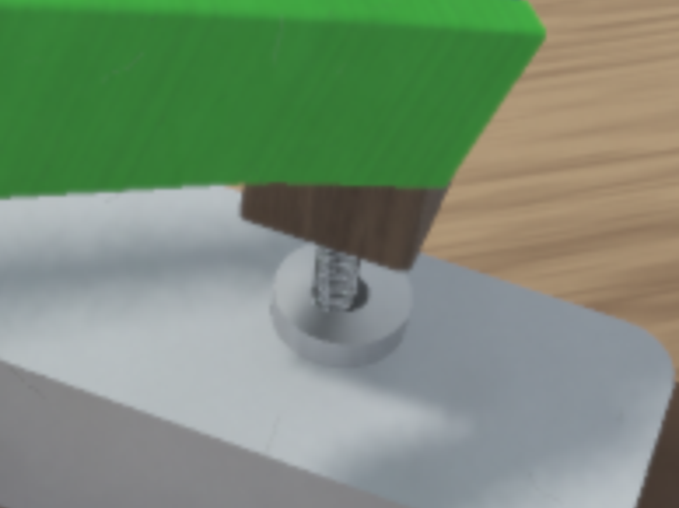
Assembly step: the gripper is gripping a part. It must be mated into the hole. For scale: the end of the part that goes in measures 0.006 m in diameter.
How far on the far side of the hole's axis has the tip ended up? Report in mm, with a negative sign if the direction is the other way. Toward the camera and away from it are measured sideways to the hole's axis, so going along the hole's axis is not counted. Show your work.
Tip at [331, 296], hole at [342, 291]
Gap along the axis ≈ 2.0 mm
Pushed straight in, it lands at [329, 306]
Its miss has a component of 17.3 px to the near side
Scale that way ≈ 5.56 px/mm
Offset = 17.3 / 5.56 = 3.1 mm
Final answer: -3.1
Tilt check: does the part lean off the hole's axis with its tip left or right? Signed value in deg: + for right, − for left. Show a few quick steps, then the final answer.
Tip at [331, 296]
10 mm back along its center line: [340, 245]
If it were straight, that would be at [340, 246]
The difference has a component of 0.0 px right
At about 7.68 px/mm, that's 0.0 / 7.68 = 0.0 mm
Its upper end leans asin(0.0 / 10) = 0° that way
Final answer: 0
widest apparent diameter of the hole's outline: 54 px
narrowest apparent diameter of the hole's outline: 40 px
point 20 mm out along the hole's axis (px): [361, 189]
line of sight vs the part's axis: 43 degrees
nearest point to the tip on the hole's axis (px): [344, 281]
